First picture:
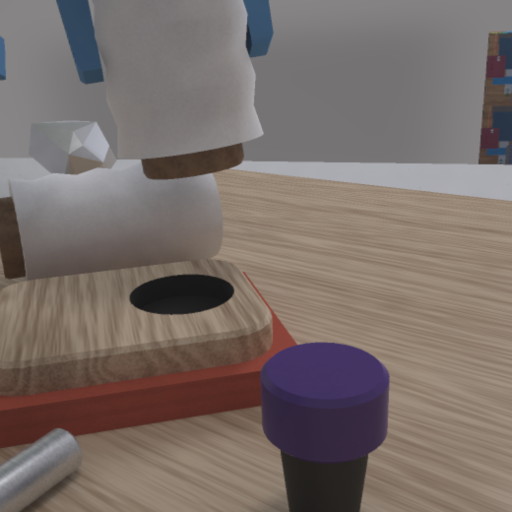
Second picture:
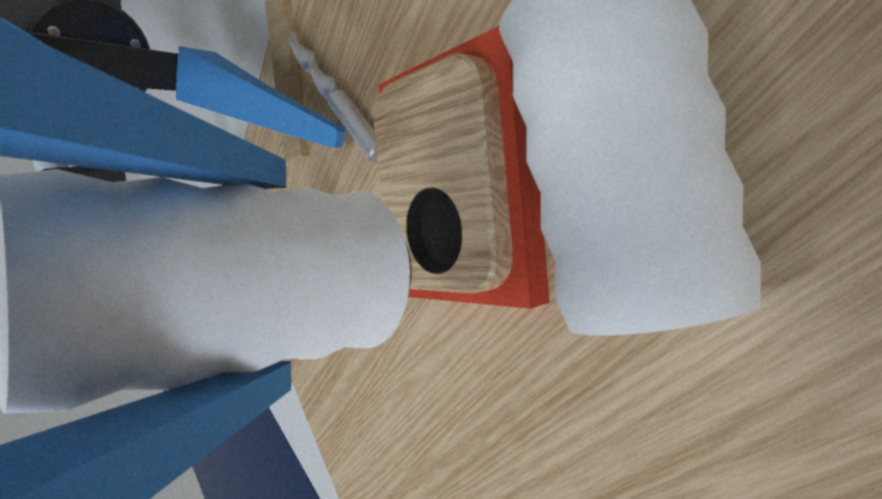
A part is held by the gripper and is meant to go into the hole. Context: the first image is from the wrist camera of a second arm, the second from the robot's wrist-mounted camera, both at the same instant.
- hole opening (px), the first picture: (181, 293)
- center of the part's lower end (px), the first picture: (194, 168)
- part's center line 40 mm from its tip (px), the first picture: (168, 14)
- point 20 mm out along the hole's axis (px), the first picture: (176, 221)
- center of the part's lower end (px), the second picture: (378, 268)
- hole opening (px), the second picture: (432, 231)
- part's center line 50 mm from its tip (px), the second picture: (171, 282)
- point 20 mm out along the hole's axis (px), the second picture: (381, 237)
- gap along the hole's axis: 30 mm
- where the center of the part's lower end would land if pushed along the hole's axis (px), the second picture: (462, 254)
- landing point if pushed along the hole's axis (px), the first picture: (201, 273)
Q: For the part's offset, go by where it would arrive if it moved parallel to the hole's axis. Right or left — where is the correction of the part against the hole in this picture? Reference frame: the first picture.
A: Left
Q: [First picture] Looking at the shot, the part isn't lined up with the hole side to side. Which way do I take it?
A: Left
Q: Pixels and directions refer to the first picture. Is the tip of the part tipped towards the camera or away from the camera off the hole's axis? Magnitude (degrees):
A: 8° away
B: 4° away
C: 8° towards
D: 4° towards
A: D
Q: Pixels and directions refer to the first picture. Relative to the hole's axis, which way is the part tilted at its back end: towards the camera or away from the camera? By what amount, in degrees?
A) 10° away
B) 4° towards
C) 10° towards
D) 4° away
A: D
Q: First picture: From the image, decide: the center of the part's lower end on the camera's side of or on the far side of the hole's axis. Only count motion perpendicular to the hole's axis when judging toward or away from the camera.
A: far side
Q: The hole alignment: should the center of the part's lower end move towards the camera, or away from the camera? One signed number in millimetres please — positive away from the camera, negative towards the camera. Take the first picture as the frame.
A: -14
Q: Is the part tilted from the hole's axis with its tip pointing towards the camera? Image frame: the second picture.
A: no
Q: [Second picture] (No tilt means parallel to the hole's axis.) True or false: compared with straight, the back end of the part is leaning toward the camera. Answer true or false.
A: true
